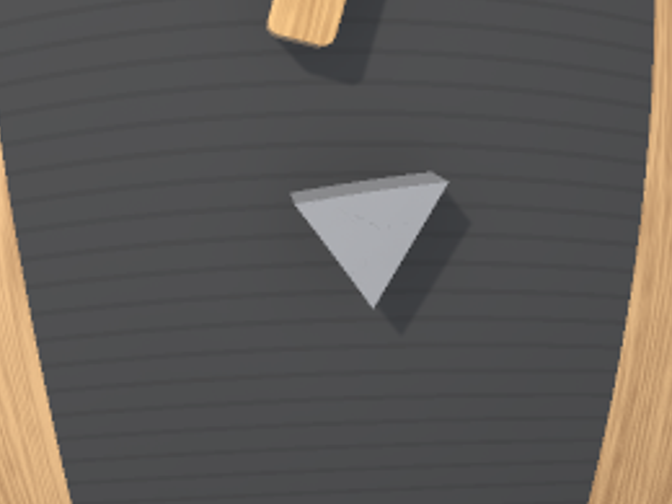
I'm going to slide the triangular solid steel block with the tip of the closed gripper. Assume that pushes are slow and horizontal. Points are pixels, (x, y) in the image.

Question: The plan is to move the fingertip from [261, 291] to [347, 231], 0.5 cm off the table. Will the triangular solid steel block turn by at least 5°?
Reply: No.
